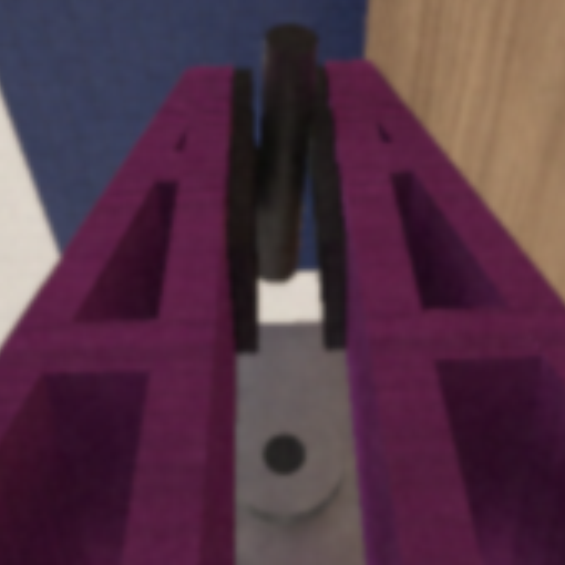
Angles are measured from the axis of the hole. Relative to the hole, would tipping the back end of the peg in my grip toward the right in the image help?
No
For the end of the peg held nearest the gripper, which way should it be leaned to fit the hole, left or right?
left
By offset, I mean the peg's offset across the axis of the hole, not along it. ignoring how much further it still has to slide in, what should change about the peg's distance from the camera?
make it closer
